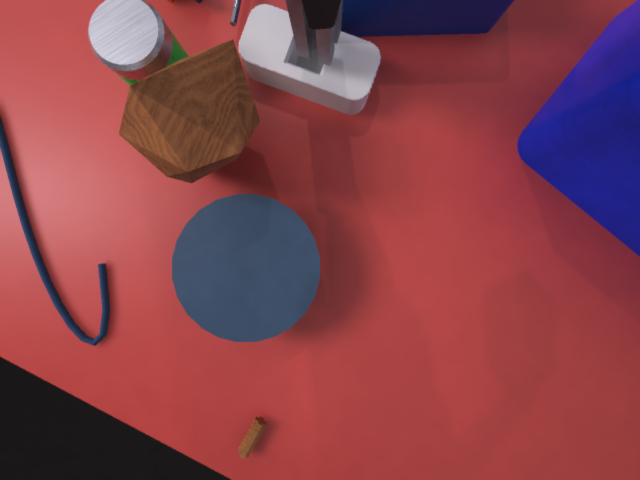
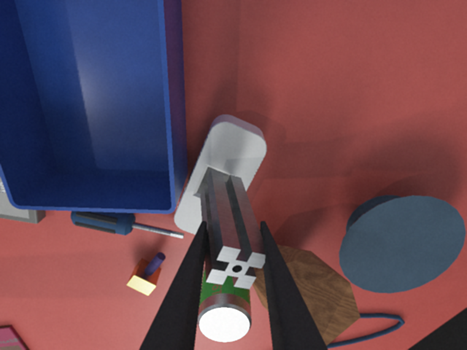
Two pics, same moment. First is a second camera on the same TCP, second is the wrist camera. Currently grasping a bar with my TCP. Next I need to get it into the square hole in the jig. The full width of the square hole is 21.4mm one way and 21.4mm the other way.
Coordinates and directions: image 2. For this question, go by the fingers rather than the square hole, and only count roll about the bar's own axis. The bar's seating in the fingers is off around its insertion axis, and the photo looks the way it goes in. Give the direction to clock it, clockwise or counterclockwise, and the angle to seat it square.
counterclockwise, 22°
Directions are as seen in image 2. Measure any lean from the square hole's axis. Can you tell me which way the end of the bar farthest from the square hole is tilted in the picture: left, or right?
Right
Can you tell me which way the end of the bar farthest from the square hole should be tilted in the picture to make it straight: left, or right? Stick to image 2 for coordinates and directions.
Left
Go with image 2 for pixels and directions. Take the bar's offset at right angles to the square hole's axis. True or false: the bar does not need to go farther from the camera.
False
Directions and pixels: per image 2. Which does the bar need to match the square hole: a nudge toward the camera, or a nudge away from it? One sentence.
It needs a nudge away from the camera.
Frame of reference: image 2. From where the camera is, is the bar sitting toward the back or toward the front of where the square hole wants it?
front
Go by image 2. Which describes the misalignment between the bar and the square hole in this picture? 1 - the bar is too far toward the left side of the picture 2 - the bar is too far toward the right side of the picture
2
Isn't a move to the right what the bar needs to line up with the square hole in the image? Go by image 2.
No
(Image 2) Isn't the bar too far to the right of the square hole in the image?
Yes
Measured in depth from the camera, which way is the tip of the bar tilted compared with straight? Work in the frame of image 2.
Toward the camera
